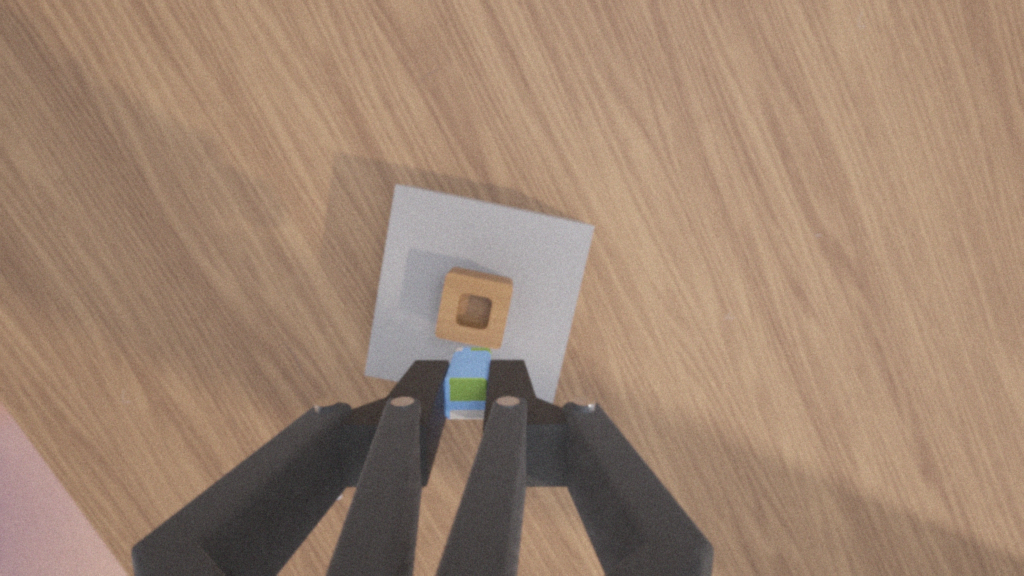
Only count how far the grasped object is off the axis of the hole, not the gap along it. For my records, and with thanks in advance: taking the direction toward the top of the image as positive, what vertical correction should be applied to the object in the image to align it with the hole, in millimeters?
+7 mm
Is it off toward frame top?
No
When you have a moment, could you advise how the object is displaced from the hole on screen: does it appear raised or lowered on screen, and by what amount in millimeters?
Lowered, 7 mm
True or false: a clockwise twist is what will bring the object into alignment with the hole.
True
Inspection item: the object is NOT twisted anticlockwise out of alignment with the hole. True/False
False
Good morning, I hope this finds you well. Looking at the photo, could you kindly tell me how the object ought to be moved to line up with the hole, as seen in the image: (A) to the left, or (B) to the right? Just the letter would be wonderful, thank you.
A
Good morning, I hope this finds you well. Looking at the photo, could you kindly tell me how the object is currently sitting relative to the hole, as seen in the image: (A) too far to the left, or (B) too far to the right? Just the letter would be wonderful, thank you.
B
